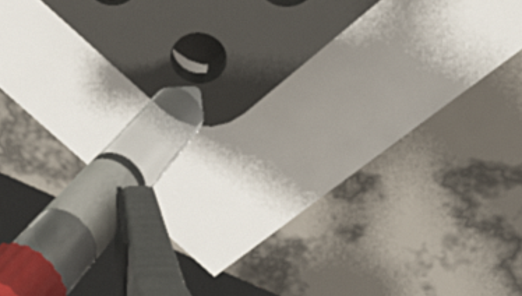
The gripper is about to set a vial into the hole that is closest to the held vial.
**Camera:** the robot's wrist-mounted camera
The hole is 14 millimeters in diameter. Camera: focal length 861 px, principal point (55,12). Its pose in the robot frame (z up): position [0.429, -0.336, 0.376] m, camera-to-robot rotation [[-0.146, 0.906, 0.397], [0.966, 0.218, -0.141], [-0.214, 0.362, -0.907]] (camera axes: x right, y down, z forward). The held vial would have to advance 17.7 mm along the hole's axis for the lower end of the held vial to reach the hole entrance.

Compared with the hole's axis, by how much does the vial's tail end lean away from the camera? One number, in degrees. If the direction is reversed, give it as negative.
2
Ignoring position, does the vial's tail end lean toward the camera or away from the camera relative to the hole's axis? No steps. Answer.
Away
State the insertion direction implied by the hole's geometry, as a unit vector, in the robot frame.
[0.00, 0.00, -1.00]
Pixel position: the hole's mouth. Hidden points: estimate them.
(198,58)
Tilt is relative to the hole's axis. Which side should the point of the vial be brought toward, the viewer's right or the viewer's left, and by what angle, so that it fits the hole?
The viewer's left, 17°
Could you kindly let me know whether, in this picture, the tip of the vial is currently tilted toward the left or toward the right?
The tip is tilted toward the right.
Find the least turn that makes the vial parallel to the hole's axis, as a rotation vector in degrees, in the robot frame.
[-16, -3, 0]
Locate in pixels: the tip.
(194,92)
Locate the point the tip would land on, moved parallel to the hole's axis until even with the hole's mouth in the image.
(199,60)
